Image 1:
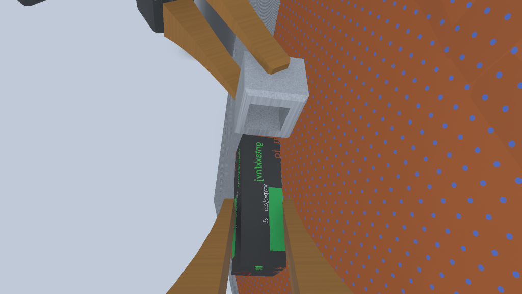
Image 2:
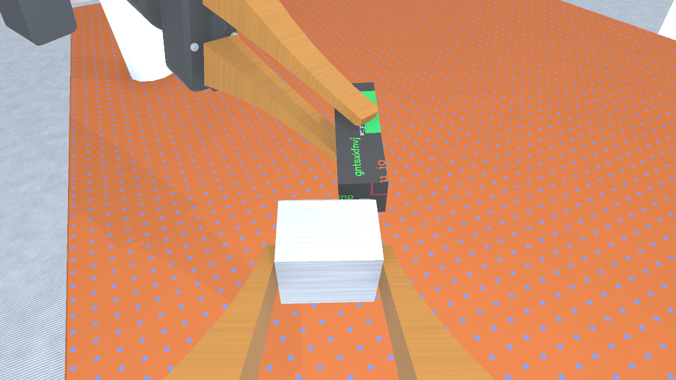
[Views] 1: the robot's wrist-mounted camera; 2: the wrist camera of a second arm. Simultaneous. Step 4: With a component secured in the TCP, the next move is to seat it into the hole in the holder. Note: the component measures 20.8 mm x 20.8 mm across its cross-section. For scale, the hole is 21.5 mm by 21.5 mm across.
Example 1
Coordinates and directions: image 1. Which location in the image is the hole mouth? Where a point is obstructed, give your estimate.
(265, 118)
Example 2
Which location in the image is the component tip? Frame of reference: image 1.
(256, 146)
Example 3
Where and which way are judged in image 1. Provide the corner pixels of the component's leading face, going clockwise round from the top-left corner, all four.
(242, 133), (279, 138), (269, 157), (235, 153)
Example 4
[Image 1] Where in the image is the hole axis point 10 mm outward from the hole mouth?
(266, 133)
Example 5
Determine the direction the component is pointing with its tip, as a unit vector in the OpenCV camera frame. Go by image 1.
[-0.01, -0.85, 0.53]
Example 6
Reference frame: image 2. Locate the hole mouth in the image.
(326, 218)
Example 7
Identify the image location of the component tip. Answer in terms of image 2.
(362, 198)
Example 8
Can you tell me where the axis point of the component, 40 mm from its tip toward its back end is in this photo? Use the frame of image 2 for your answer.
(356, 134)
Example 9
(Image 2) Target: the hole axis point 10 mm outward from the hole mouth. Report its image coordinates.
(326, 199)
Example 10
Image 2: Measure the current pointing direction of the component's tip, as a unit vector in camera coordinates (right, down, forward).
[0.04, 0.77, -0.63]
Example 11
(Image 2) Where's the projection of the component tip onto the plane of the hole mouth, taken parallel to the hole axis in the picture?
(364, 214)
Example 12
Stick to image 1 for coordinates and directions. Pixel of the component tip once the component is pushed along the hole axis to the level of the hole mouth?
(256, 134)
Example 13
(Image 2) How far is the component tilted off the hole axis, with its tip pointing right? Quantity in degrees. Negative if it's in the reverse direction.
0
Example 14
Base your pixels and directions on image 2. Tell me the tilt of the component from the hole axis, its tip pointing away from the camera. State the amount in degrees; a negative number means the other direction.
1
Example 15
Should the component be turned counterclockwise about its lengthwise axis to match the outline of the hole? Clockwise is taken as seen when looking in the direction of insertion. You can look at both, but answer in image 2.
yes
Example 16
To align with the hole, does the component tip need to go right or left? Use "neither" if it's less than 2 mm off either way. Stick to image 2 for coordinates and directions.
left
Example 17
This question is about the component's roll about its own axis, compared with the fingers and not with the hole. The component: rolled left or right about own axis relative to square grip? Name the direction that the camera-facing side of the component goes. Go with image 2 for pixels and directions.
left
